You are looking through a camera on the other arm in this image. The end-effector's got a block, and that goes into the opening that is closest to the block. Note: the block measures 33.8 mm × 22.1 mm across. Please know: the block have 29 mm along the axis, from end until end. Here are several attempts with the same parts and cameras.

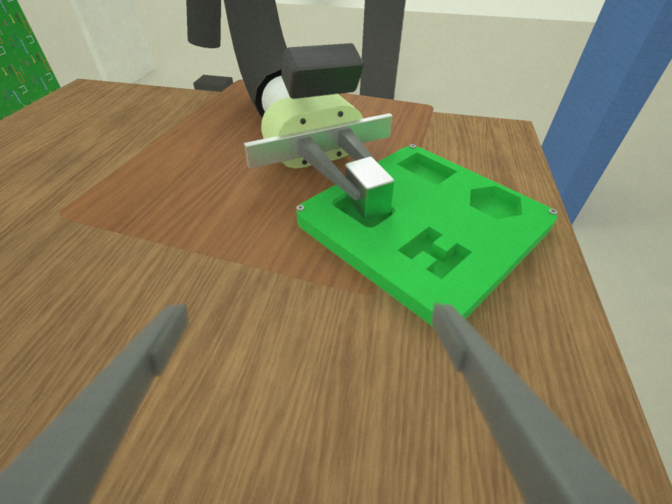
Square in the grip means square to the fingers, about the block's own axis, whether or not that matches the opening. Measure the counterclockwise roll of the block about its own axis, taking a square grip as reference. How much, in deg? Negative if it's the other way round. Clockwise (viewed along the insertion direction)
-2

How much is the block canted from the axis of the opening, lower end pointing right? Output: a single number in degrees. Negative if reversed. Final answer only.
1

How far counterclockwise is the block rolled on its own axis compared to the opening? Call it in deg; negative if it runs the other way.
-19
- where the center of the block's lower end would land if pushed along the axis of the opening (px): (367, 204)
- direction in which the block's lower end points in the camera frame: [0.02, 0.69, 0.72]
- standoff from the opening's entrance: 0.7 mm

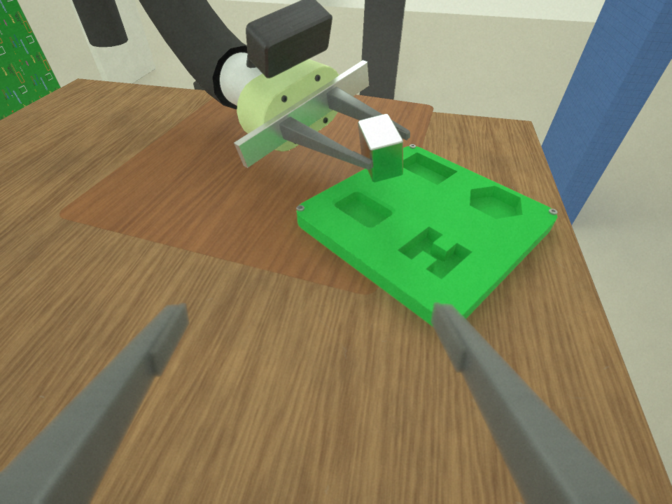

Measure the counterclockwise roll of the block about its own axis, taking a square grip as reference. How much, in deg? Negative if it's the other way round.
-32

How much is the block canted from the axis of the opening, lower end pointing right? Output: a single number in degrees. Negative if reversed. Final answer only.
8

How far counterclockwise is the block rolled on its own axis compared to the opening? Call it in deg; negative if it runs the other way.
-32
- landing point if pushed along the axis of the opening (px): (377, 196)
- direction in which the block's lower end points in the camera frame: [0.14, 0.61, 0.78]
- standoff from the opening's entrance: 28.4 mm

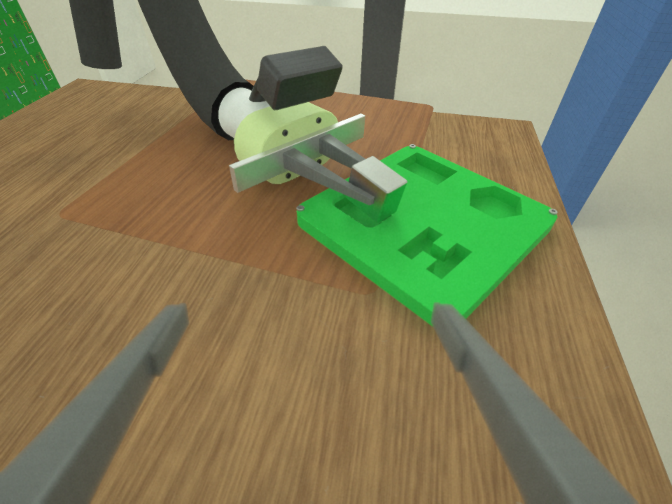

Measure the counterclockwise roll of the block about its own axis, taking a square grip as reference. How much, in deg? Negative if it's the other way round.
0

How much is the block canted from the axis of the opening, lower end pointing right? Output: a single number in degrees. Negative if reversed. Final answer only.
-8

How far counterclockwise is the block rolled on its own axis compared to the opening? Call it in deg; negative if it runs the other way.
0
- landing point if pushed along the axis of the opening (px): (370, 210)
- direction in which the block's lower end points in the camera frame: [-0.15, 0.64, 0.75]
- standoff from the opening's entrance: 5.5 mm

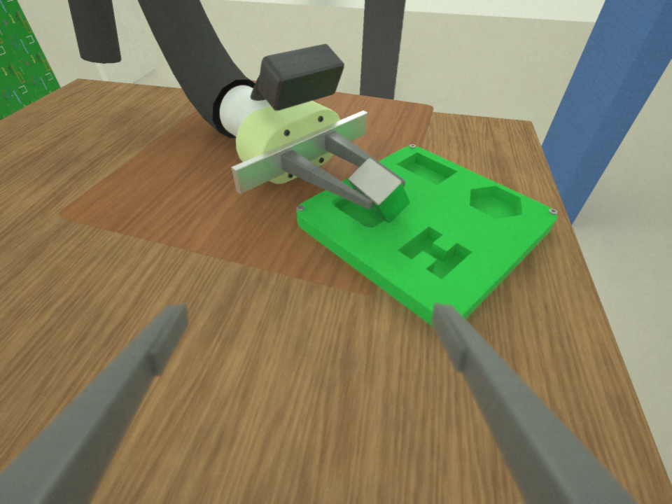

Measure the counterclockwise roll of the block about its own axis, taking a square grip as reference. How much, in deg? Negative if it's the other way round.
-9

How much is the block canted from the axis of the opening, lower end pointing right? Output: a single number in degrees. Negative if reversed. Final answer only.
20

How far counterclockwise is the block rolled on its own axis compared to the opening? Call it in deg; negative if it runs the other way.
-8
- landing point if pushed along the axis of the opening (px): (383, 207)
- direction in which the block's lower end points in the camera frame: [0.38, 0.38, 0.84]
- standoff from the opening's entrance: 6.0 mm

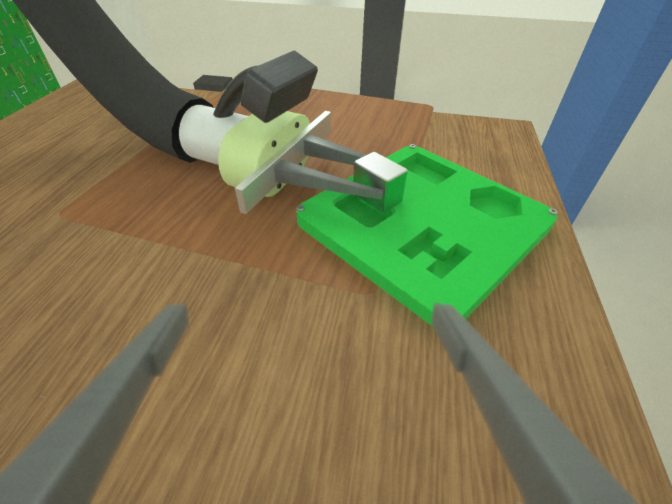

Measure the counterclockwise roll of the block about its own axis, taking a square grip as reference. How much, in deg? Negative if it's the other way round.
-22

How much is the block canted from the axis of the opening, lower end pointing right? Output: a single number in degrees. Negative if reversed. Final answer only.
0

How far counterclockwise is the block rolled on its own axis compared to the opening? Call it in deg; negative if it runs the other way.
-1
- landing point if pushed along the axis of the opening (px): (377, 198)
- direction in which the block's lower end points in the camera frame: [-0.01, 0.71, 0.70]
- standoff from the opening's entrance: 0.3 mm

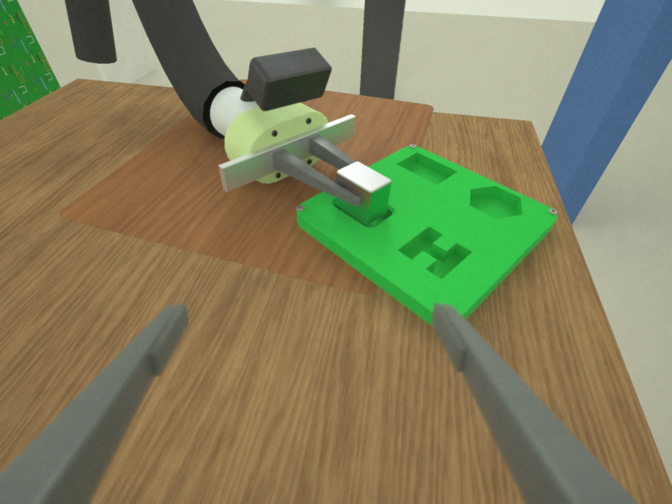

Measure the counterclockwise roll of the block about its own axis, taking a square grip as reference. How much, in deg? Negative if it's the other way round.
0

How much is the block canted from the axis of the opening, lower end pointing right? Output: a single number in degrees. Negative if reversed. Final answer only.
-1

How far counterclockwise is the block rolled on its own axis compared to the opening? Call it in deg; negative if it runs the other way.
0
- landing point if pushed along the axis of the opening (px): (360, 209)
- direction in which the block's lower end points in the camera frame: [-0.03, 0.72, 0.69]
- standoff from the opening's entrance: 0.5 mm
